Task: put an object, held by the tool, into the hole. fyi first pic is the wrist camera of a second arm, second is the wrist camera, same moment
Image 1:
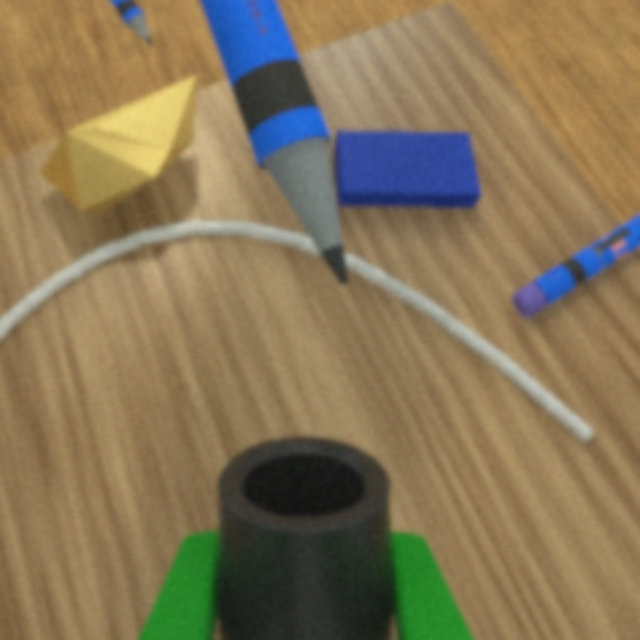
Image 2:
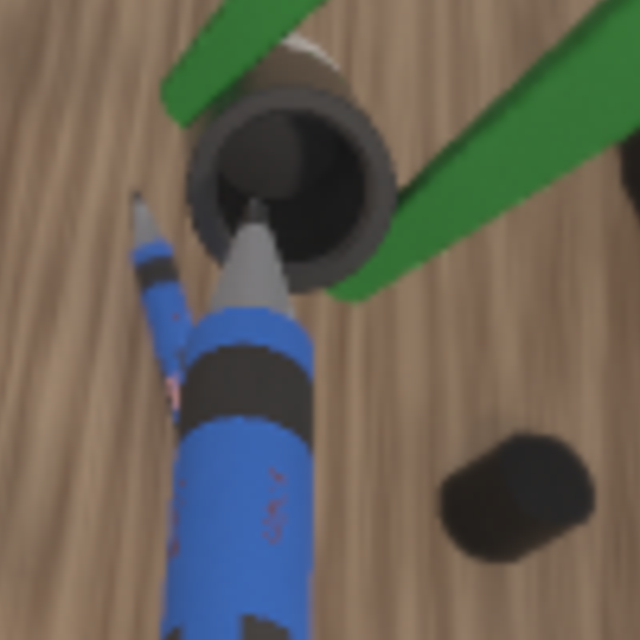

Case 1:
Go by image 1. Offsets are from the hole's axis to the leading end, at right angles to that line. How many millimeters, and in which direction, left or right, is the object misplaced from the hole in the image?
6.2 mm, right
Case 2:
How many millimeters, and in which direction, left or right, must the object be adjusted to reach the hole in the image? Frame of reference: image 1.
6.2 mm, left
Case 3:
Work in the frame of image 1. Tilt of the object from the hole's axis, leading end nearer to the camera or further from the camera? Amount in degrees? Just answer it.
25° nearer
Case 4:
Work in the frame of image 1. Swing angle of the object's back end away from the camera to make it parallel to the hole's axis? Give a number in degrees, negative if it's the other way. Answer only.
-25
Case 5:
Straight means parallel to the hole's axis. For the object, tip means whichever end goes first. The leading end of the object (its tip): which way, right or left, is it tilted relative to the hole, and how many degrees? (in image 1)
Right, 21°
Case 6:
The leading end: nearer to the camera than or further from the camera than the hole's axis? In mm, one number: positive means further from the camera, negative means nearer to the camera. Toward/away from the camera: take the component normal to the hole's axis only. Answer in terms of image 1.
1.6
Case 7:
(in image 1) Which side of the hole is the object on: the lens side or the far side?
the far side
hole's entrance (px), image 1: (303, 477)
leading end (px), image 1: (344, 283)
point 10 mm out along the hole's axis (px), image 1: (302, 401)
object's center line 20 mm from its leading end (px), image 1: (295, 153)
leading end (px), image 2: (255, 202)
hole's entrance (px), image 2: (291, 190)
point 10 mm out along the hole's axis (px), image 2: (297, 208)
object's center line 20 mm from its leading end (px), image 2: (248, 350)
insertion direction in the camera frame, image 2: [0.02, -0.04, 1.00]
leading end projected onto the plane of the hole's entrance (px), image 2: (245, 158)
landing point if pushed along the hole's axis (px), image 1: (347, 472)
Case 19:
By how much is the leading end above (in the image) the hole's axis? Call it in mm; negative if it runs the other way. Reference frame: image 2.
3.7
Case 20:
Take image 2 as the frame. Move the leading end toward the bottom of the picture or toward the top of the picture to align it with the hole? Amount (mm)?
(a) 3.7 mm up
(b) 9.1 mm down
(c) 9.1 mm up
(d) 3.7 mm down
d
